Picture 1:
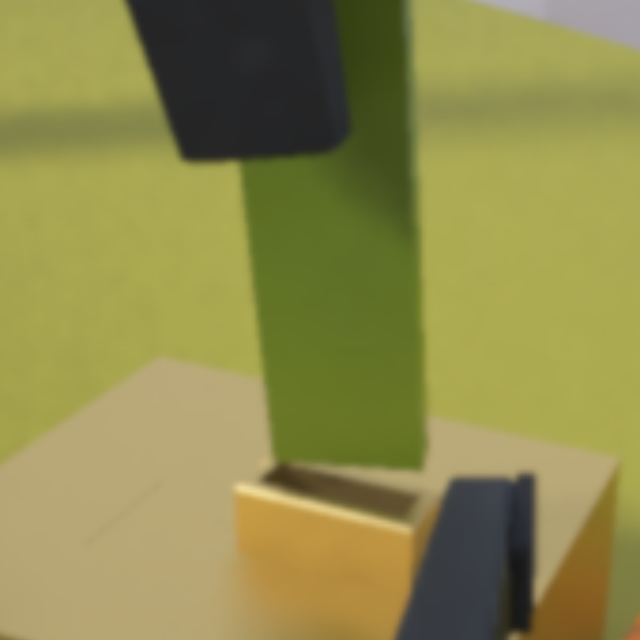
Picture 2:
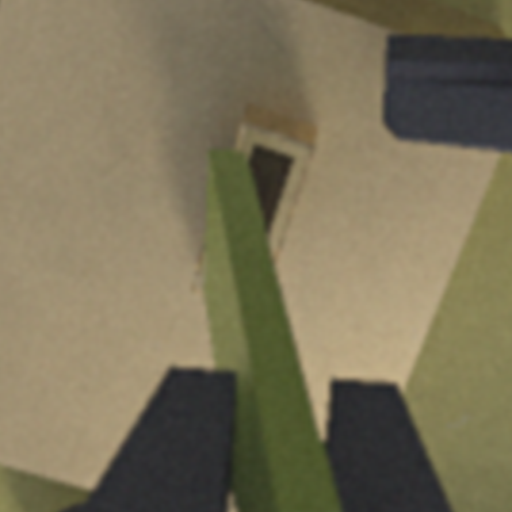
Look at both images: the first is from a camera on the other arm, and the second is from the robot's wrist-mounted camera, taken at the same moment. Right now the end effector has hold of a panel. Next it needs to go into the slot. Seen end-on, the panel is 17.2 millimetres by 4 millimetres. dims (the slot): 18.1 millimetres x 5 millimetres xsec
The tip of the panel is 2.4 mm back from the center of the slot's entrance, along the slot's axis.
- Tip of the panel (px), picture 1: x=351, y=457
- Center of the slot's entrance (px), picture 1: x=339, y=488
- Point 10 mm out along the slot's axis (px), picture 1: x=339, y=410
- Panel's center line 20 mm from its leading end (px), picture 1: x=340, y=309
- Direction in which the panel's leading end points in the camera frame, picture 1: [-0.02, 0.86, 0.50]
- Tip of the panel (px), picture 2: x=223, y=221
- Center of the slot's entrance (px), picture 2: x=251, y=222
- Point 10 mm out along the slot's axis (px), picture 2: x=246, y=254
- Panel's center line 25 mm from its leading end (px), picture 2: x=242, y=319
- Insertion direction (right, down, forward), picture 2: [0.00, -0.47, 0.88]
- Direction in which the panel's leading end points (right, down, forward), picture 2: [-0.15, -0.50, 0.85]
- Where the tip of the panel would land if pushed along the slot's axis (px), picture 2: x=224, y=214
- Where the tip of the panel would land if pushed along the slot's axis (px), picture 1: x=351, y=475
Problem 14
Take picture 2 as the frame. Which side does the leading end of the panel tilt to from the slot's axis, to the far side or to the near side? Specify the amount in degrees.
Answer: 1° to the near side
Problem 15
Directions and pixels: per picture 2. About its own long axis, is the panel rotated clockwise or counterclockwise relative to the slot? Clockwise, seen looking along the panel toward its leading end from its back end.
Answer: Counterclockwise
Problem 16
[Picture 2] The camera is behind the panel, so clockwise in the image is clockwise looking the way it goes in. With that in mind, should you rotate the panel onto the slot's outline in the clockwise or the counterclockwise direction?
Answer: Rotate it in the clockwise direction.
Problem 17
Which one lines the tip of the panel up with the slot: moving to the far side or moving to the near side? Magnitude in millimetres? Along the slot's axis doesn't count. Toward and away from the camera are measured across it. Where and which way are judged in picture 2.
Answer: 0.3 mm to the far side
